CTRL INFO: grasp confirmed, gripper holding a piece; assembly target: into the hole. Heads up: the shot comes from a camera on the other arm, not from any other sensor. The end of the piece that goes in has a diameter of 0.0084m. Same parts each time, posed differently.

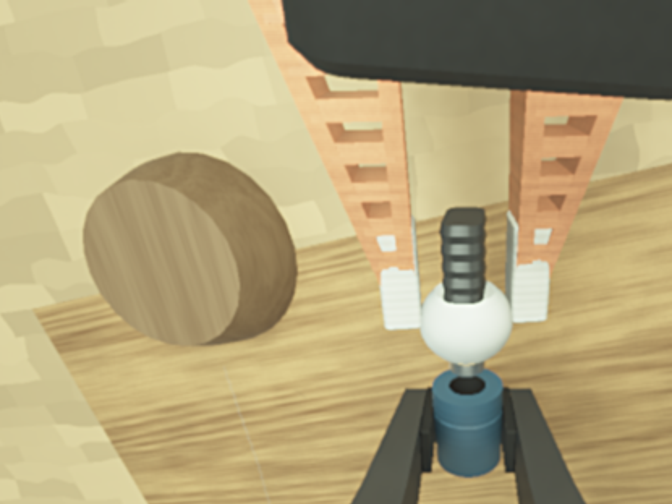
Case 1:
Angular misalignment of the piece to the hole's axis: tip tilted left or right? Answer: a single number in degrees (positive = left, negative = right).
-0.1
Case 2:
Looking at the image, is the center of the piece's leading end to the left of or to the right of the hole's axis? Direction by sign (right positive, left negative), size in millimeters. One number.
0
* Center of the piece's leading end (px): (467, 367)
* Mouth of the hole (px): (467, 384)
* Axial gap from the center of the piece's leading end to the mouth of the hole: 5 mm

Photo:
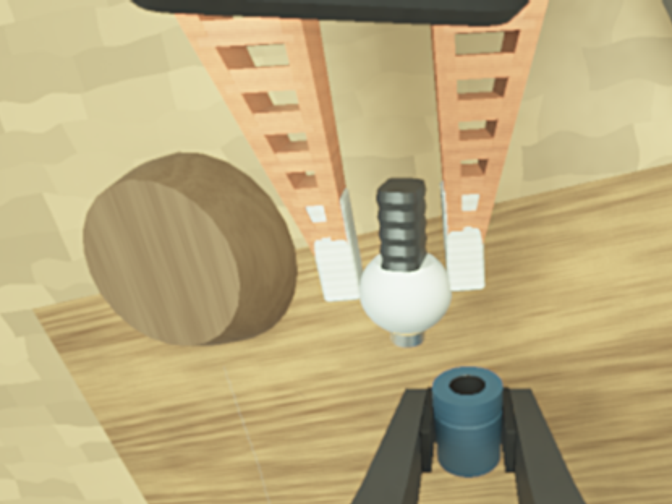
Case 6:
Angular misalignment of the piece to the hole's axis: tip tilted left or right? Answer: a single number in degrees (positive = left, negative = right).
2.8
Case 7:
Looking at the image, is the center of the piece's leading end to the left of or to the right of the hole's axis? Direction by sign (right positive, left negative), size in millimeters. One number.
-14
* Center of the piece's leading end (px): (408, 339)
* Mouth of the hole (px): (467, 384)
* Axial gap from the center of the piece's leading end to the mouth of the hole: 10 mm

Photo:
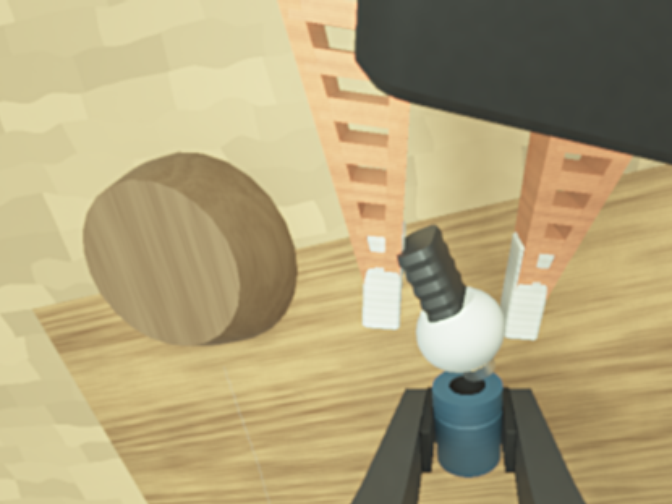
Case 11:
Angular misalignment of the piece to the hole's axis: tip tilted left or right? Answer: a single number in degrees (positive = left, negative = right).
-21.6
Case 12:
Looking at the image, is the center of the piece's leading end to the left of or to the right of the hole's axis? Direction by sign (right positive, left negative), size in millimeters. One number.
3
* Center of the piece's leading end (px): (480, 370)
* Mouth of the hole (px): (467, 384)
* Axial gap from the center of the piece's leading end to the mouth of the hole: 2 mm

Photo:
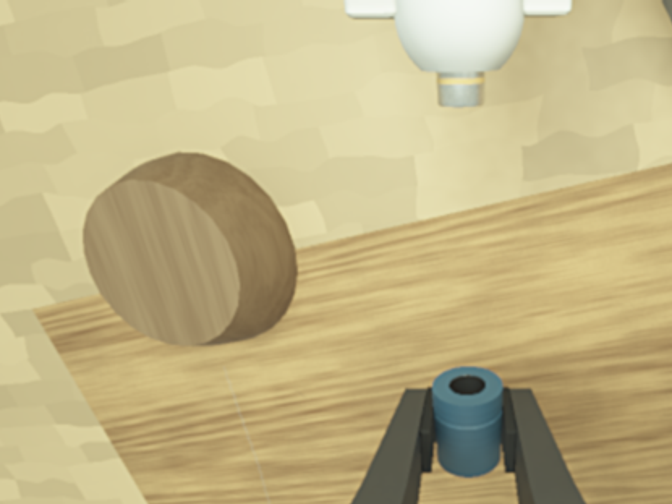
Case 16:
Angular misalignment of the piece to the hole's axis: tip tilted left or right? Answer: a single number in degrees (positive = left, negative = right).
0.0
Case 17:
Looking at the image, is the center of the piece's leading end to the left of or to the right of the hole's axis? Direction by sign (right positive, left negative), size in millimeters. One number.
0
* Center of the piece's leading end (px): (461, 104)
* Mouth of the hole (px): (467, 384)
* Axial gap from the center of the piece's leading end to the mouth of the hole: 60 mm

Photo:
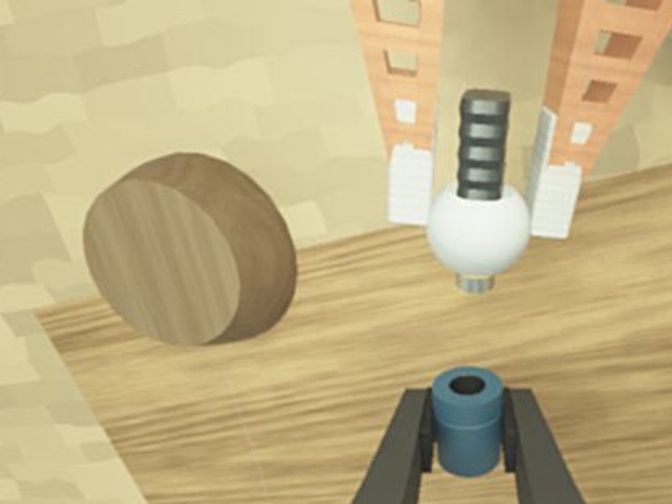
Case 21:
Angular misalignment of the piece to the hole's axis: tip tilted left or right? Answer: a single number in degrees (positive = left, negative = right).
3.9
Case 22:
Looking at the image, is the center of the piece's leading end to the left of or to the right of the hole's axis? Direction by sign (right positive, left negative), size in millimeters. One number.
2
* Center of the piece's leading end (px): (474, 284)
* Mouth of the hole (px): (467, 384)
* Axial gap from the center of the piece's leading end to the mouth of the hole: 26 mm

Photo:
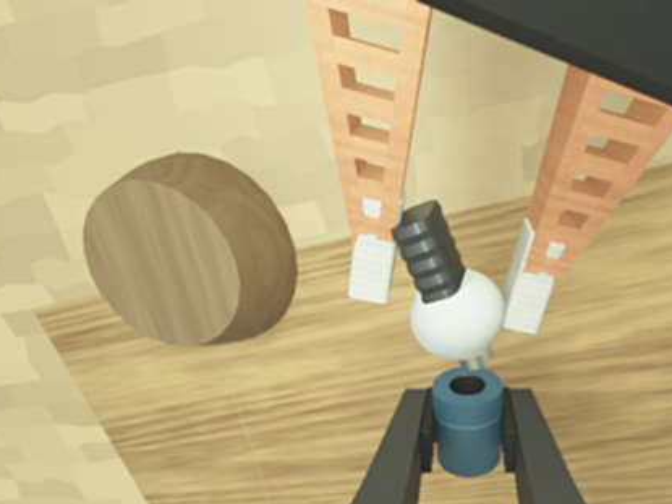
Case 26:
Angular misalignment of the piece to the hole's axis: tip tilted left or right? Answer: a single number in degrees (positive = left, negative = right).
-19.8
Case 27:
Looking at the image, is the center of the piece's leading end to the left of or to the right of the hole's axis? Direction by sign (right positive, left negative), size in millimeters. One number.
2
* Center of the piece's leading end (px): (477, 359)
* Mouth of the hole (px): (467, 384)
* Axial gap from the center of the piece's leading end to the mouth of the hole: 8 mm

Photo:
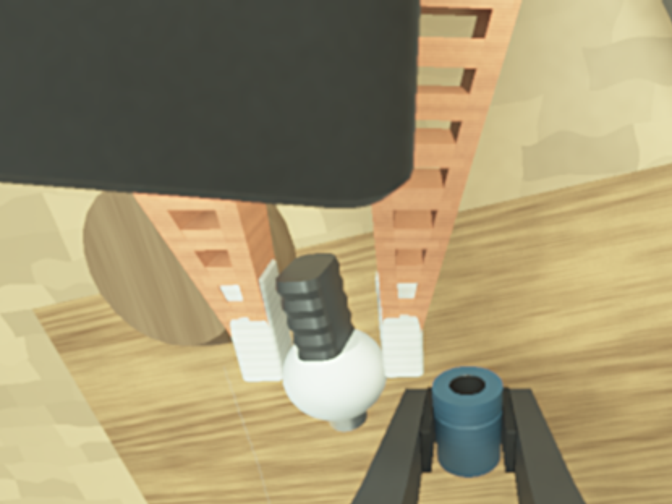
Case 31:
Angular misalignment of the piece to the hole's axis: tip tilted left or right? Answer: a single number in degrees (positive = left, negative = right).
-3.6
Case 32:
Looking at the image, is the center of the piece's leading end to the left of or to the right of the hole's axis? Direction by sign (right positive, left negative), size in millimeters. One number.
-28
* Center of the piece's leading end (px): (349, 419)
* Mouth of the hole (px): (467, 384)
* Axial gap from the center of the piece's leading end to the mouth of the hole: 0 mm

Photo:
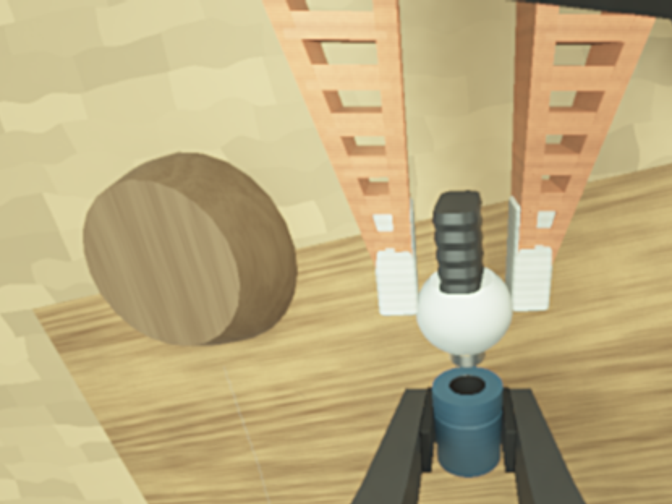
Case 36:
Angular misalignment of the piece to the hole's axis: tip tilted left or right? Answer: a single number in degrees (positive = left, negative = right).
-2.1
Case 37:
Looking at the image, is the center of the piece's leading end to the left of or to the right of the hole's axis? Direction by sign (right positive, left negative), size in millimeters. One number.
0
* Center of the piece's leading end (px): (467, 357)
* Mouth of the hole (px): (467, 384)
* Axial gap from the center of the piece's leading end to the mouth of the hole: 9 mm
